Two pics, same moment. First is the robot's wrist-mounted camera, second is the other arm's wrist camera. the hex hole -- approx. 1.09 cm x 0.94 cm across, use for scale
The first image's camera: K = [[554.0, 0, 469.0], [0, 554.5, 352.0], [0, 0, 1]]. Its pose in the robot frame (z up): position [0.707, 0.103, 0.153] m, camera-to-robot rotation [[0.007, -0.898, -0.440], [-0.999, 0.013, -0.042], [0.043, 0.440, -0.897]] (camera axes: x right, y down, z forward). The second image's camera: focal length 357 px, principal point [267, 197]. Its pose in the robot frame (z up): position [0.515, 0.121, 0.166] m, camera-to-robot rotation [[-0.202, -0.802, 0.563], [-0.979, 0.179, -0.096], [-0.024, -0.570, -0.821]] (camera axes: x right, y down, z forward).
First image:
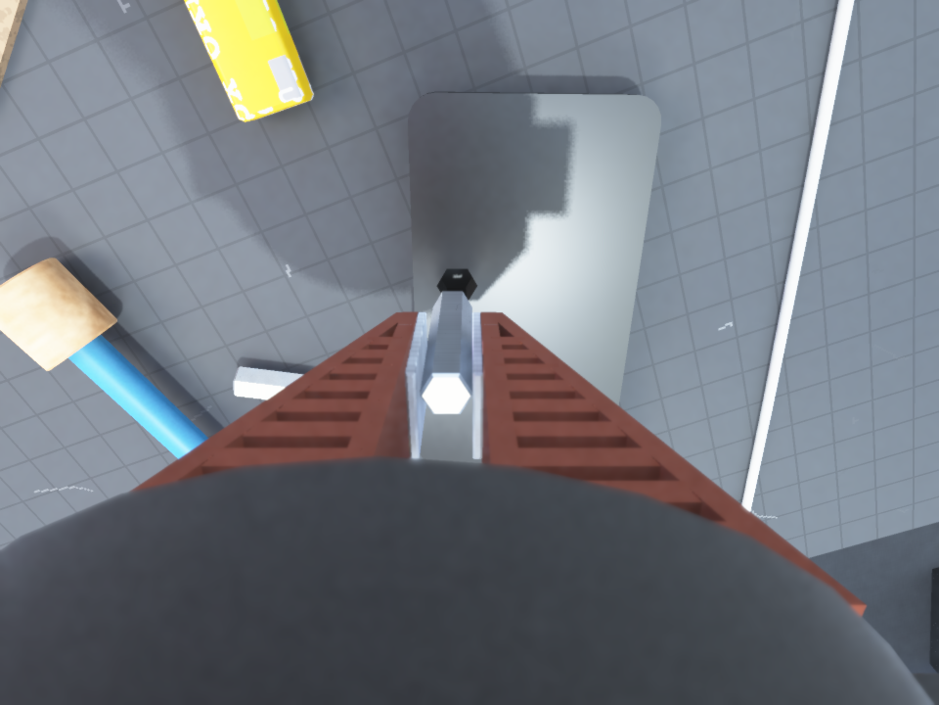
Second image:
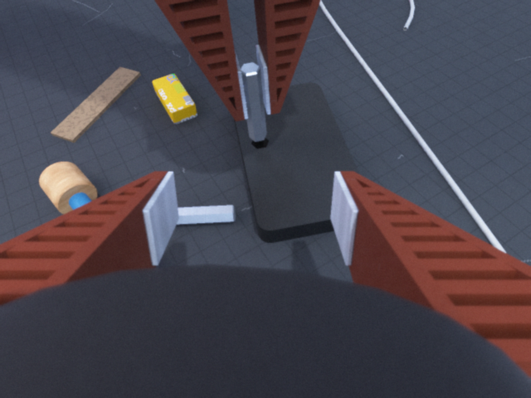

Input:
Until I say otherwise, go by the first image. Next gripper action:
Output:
Swing the held driver bit's back end 2.5 degrees to the right, pivoting on its tip. Shift the held driver bit 1 mm to the right and 3 mm nearer to the camera. Then push it straight in.
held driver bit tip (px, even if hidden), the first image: [452, 306]
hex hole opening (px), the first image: [457, 285]
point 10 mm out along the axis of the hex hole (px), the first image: [458, 299]
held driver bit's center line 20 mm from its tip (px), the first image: [450, 339]
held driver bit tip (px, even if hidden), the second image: [258, 136]
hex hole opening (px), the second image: [260, 142]
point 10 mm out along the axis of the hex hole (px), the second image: [259, 129]
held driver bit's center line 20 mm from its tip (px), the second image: [254, 108]
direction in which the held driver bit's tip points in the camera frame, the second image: [0.07, 0.56, 0.82]
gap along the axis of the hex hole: 8 mm
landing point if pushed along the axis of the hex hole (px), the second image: [258, 146]
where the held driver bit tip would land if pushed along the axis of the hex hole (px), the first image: [452, 295]
